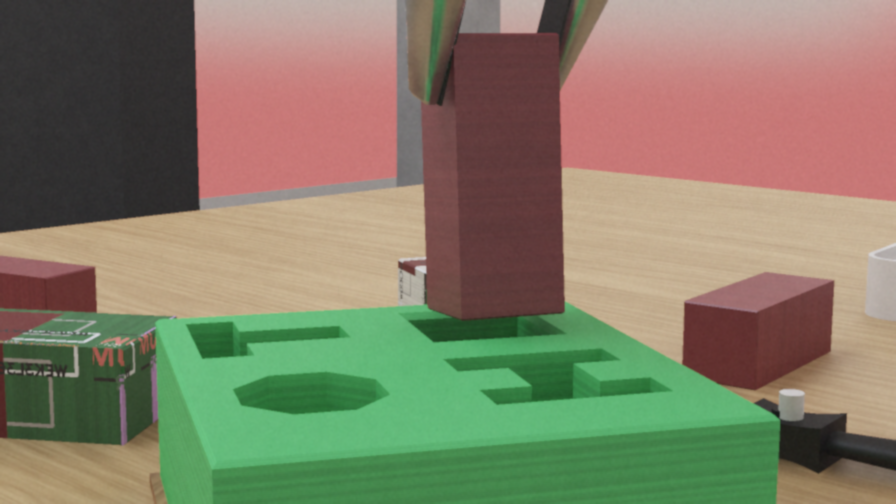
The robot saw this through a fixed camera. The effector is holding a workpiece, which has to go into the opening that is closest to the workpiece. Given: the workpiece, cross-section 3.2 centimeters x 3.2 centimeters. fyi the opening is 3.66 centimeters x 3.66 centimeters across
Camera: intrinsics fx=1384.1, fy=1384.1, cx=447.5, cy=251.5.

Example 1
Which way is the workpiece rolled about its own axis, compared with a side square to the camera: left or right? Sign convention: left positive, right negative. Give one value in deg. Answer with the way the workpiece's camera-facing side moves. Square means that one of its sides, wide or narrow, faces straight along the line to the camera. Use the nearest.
-20
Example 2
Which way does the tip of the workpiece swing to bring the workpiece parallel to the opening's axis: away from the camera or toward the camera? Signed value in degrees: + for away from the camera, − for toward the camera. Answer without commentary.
+5
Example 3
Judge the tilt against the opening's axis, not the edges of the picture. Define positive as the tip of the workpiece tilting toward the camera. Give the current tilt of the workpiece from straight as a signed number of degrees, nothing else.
5
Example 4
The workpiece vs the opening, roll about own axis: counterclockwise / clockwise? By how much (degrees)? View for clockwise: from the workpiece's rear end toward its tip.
counterclockwise, 2°
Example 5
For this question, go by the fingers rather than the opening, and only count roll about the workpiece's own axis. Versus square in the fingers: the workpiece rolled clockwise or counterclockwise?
clockwise
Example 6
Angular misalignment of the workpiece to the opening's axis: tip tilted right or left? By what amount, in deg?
right, 2°
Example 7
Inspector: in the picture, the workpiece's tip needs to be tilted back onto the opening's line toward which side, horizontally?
Left
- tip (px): (494,311)
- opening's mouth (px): (480,323)
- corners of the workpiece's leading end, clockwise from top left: (429,309), (523,303), (562,313), (462,320)
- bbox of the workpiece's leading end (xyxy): [429, 303, 562, 320]
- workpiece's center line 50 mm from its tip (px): (490,143)
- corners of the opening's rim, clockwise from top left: (405,314), (517,307), (558,332), (438,340)
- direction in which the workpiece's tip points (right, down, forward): [0.03, 1.00, 0.08]
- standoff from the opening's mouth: 4.1 mm
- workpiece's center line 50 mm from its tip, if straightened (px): (496,144)
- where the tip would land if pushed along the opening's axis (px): (494,325)
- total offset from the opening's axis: 4.9 mm
